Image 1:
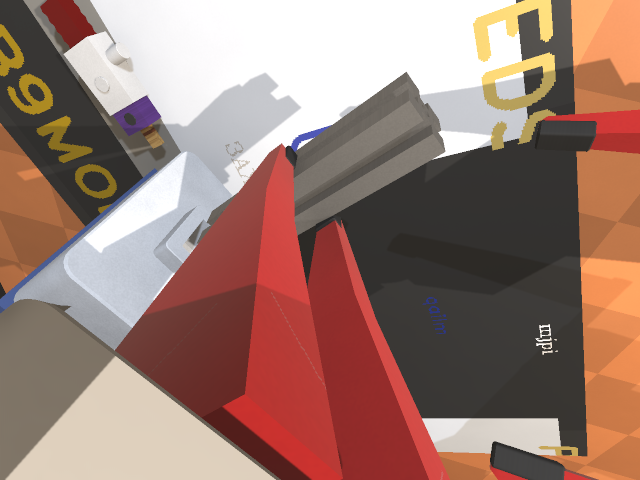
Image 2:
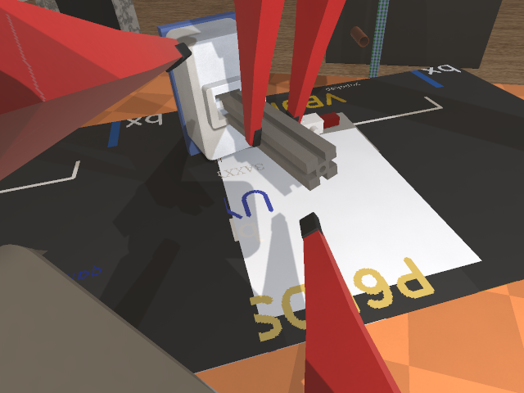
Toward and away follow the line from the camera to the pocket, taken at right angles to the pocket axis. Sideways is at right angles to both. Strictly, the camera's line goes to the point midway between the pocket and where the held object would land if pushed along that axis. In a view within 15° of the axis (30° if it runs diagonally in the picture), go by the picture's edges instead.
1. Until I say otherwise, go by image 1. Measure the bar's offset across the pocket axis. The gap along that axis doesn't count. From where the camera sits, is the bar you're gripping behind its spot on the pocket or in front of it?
In front
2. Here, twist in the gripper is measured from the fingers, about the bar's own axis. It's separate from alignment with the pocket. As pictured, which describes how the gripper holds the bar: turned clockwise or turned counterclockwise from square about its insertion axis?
It's held turned counterclockwise from square.
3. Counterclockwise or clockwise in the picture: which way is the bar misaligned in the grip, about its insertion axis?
counterclockwise
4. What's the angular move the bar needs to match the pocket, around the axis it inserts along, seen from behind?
9 degrees clockwise
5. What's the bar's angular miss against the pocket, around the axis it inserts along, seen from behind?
9 degrees counterclockwise
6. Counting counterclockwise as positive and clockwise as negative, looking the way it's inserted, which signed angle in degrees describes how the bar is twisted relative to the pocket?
9°
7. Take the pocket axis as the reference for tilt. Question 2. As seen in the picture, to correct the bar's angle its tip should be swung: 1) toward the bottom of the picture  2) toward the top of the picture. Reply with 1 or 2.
2
